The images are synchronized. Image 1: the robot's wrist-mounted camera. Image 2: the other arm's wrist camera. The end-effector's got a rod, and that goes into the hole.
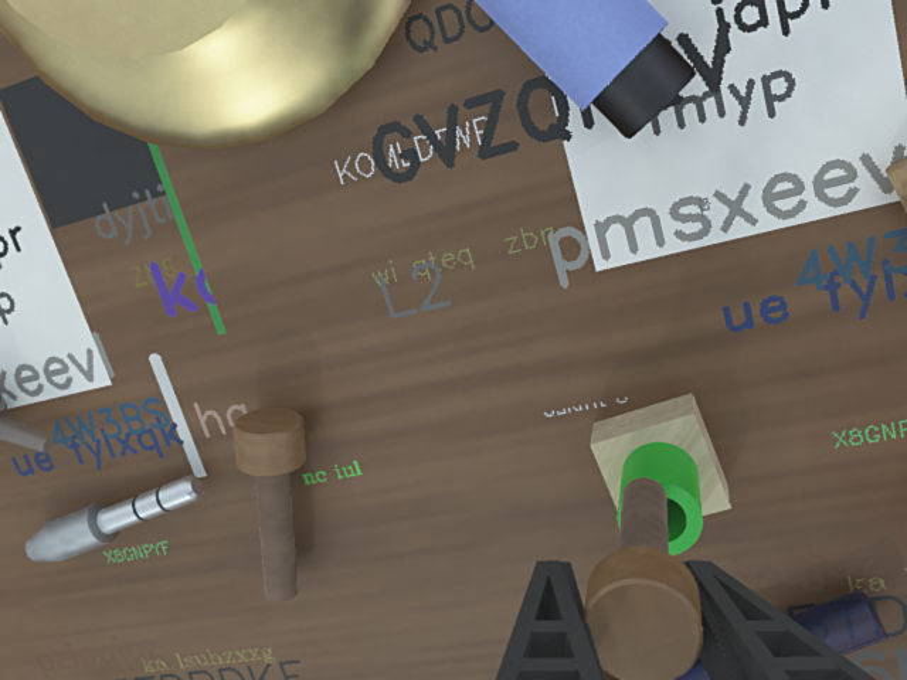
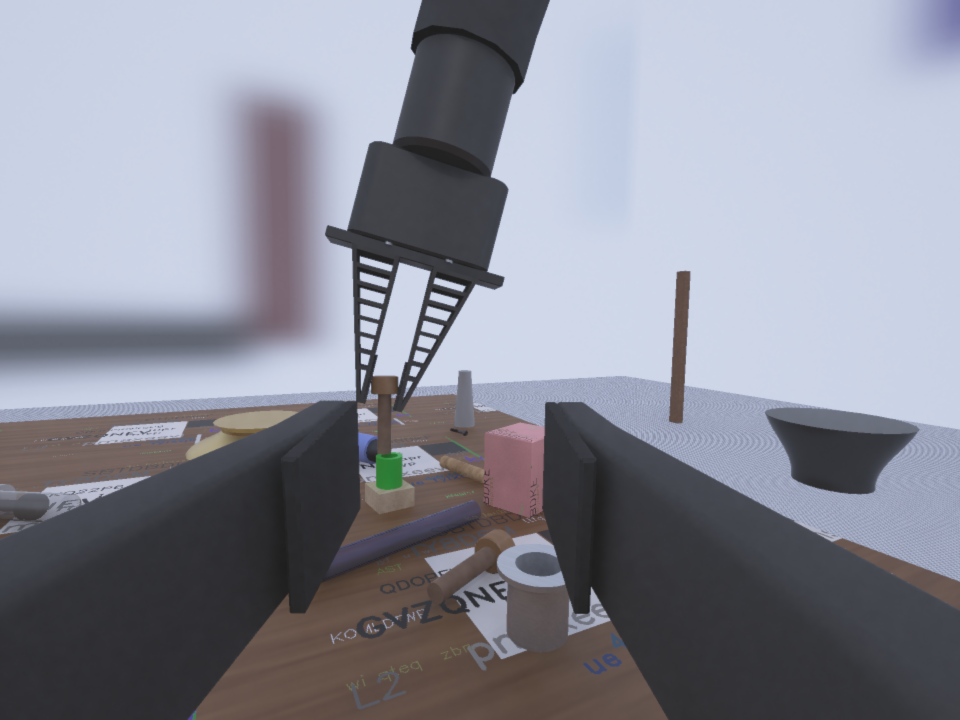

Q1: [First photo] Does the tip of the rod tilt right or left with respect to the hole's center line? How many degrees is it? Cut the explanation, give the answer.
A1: 0.6° left
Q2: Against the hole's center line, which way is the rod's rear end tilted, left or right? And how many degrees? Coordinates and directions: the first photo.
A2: 0.6° right
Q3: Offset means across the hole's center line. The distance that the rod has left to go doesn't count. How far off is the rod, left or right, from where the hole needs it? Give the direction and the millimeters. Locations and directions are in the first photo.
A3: 2.7 mm left
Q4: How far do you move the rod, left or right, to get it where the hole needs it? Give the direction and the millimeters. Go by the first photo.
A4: 2.7 mm right
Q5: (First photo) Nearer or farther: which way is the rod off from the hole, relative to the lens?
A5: Nearer
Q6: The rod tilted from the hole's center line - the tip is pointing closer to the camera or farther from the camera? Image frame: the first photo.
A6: Farther
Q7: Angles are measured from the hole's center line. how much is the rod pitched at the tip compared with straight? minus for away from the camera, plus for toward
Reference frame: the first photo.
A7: -4.6°
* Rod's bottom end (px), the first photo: [644, 497]
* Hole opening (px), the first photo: [659, 519]
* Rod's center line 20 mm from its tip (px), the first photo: [643, 548]
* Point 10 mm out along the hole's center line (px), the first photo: [659, 549]
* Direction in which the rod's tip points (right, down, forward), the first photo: [0.22, -0.23, 0.95]
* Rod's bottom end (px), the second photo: [384, 452]
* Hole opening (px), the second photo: [389, 455]
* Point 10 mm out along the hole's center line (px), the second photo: [389, 438]
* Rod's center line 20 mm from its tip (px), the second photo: [384, 418]
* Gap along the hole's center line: 0.4 mm
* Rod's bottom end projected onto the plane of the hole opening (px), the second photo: [384, 453]
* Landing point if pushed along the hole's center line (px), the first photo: [644, 496]
